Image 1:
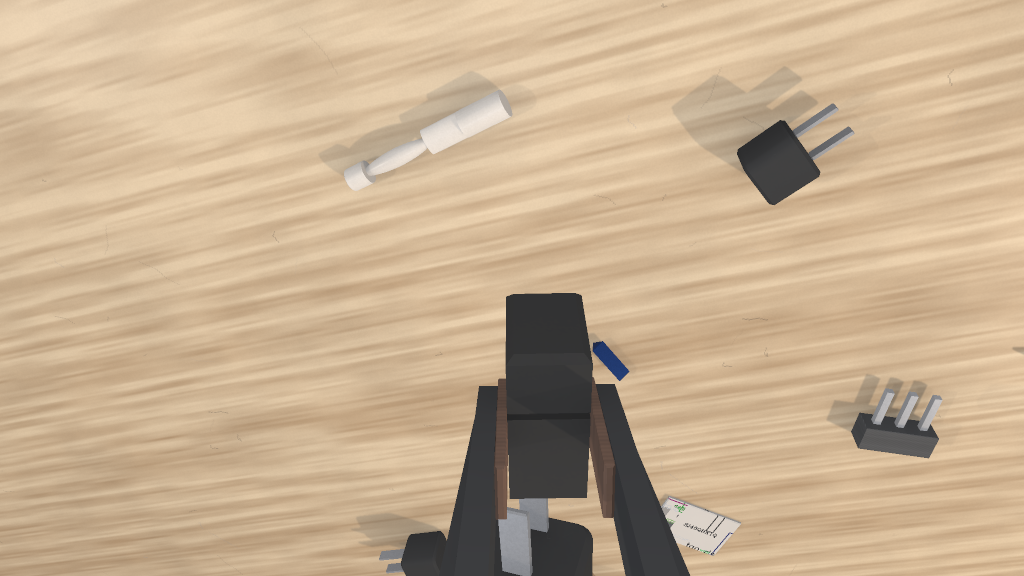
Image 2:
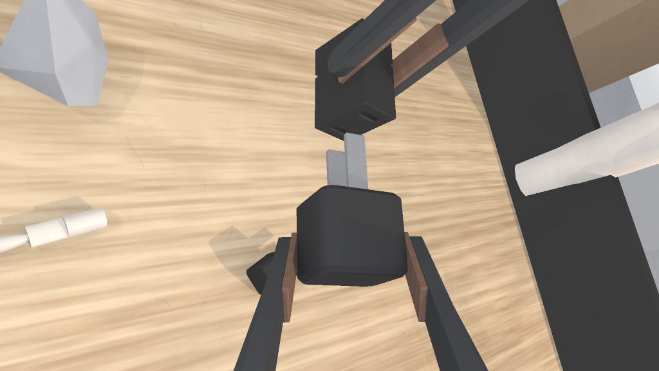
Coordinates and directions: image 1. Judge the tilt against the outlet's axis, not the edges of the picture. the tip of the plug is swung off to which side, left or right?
left

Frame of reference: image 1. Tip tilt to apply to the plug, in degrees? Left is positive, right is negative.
-2°

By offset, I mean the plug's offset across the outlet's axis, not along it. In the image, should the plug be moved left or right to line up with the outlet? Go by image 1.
Right

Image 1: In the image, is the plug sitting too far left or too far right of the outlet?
Left

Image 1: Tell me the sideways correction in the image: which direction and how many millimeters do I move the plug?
Right, 5 mm
